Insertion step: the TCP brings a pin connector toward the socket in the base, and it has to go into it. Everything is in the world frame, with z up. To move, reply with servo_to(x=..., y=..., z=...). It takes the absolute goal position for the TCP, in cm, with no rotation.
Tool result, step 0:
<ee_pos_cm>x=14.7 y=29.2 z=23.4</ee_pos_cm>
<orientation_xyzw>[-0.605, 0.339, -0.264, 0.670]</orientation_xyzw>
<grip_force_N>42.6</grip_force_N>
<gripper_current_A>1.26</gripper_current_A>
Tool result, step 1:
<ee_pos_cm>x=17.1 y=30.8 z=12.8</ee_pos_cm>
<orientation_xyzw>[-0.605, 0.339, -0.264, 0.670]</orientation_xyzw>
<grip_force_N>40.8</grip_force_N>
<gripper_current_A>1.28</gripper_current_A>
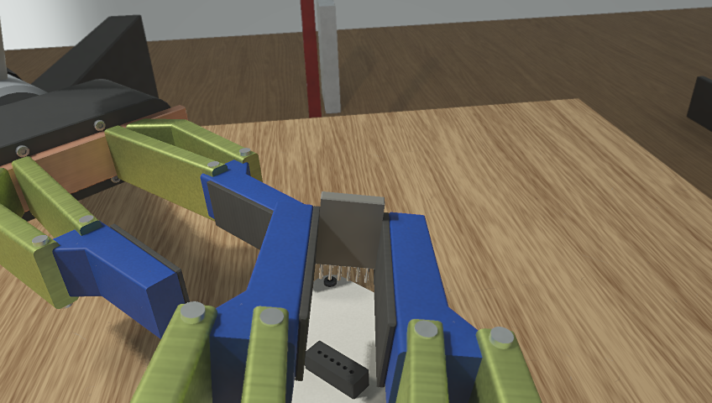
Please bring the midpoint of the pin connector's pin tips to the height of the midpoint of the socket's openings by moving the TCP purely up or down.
servo_to(x=17.1, y=30.8, z=10.0)
